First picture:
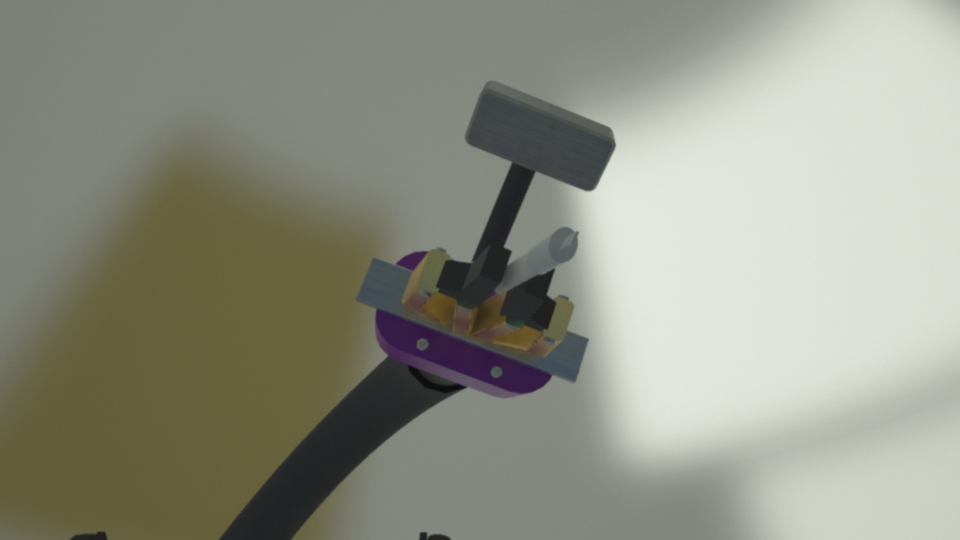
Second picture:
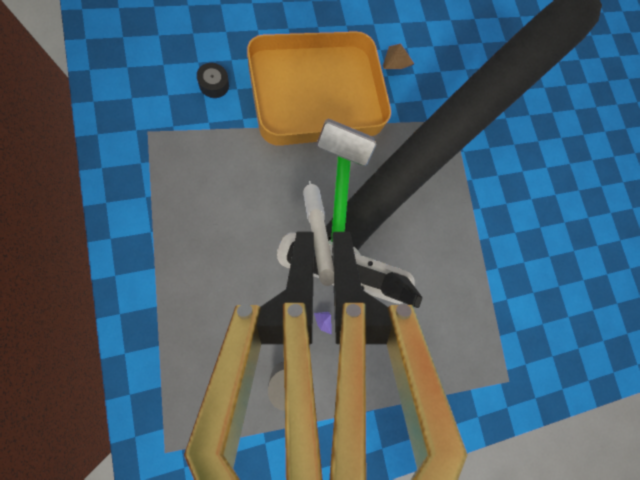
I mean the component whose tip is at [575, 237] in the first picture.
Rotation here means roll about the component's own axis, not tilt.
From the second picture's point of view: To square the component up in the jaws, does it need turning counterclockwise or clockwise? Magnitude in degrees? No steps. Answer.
Clockwise, 7°
